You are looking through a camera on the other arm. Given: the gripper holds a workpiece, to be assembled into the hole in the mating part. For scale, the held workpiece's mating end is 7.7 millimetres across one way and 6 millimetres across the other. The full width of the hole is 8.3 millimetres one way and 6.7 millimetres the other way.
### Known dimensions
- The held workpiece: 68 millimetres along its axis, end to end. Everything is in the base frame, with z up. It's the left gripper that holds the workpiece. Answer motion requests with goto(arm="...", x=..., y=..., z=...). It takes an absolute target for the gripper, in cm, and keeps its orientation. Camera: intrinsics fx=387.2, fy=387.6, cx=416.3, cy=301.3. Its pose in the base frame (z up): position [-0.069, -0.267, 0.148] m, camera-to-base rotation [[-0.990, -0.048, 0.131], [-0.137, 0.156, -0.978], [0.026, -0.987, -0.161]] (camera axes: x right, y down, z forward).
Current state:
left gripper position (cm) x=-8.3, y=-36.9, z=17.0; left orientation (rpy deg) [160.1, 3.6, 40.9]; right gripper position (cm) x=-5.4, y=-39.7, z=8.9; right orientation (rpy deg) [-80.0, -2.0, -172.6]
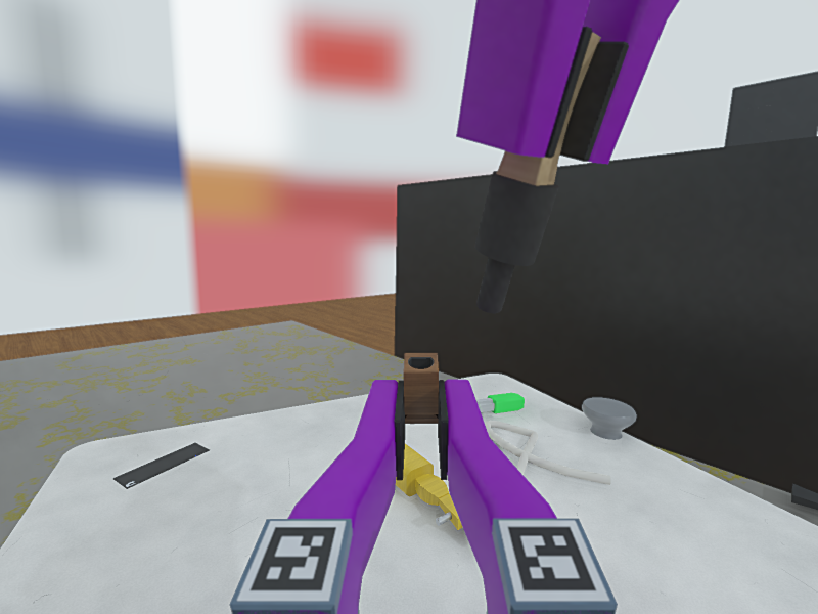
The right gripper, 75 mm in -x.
goto(arm="right", x=-12.9, y=-39.7, z=8.9)
